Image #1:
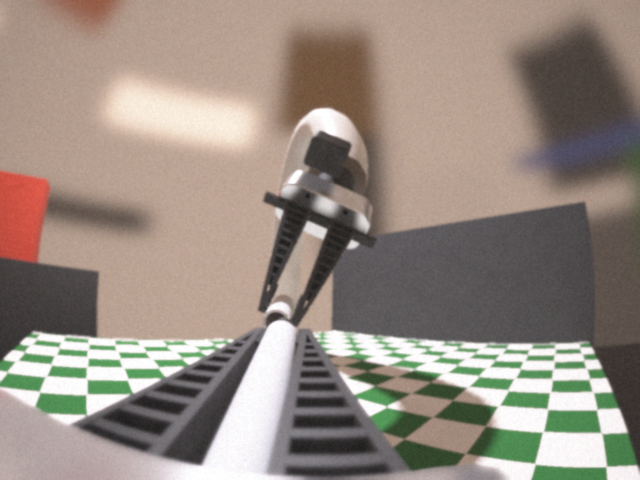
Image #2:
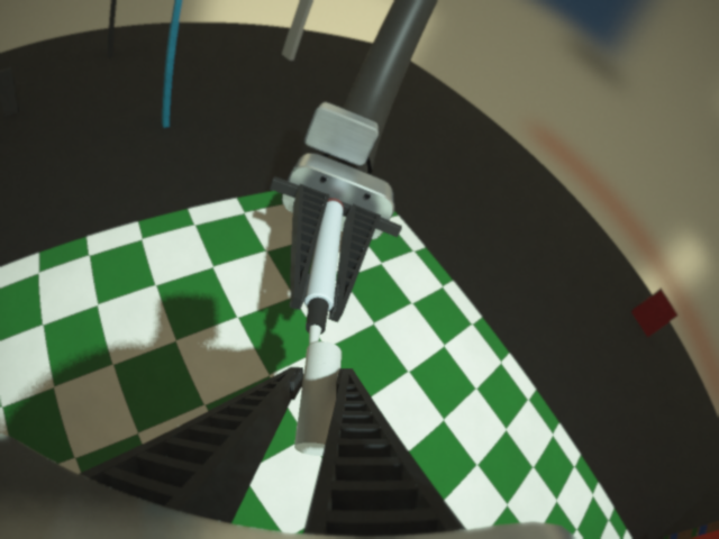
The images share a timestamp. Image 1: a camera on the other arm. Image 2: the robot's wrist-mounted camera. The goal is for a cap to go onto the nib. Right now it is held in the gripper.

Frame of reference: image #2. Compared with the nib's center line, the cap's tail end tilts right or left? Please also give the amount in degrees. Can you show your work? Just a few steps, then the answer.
Leading end at (323, 351)
30 mm back along its center line: (318, 413)
If it were straight, that would be at (318, 413)
The difference has a component of 0.0 px right
At about 2.6 px/mm, that's 0.0 / 2.6 = 0.0 mm
Its tail end leans asin(0.0 / 30) = 0° that way
So: 0 degrees
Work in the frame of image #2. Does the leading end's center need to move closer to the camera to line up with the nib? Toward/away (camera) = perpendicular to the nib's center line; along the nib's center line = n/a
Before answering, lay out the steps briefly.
Image #2: leading end at (323, 351), nib at (313, 347)
Image #1: leading end at (276, 322), nib at (285, 320)
Let g be the gap along the axis, d the offset away from image #2's camera, and s the offset to the right in image #2
s ≈ 4.9 mm
In image #2 it looks 1.4 mm out along the axis: 0.81 g + 0.59 d - 0.01 s = 1.4
In image #1 it looks -2.3 mm out along the axis: 0.27 g - 0.96 d - 0.05 s = -2.3
Solving: g = 0.2 mm, d = 2.2 mm
So: Yes
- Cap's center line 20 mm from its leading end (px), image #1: (279, 313)
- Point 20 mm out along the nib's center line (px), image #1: (288, 312)
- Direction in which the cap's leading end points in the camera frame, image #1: [0.04, 0.00, -1.00]
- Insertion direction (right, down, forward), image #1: [0.04, 0.00, -1.00]
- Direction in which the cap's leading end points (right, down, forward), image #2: [0.01, -0.65, 0.76]
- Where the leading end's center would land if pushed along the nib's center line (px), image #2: (324, 351)
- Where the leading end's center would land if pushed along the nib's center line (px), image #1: (276, 322)
